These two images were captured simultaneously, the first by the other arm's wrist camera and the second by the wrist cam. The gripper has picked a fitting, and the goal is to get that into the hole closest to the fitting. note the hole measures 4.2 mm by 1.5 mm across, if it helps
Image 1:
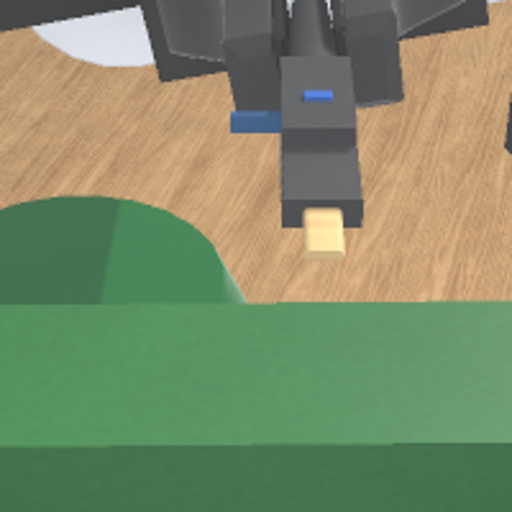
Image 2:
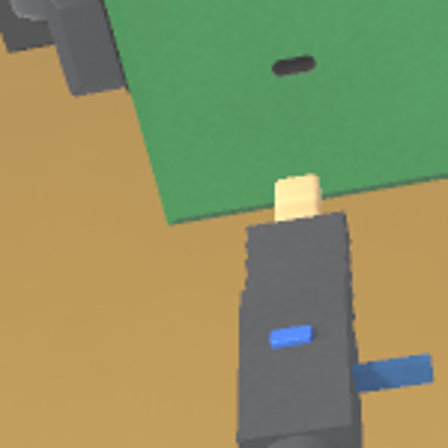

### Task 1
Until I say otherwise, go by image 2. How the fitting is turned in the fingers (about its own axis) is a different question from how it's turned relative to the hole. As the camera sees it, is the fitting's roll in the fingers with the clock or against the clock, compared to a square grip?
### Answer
against the clock
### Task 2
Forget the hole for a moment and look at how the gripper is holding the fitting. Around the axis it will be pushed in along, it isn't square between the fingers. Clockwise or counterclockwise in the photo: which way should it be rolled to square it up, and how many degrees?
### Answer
clockwise, 10 degrees
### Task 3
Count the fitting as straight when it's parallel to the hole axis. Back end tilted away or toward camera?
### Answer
away
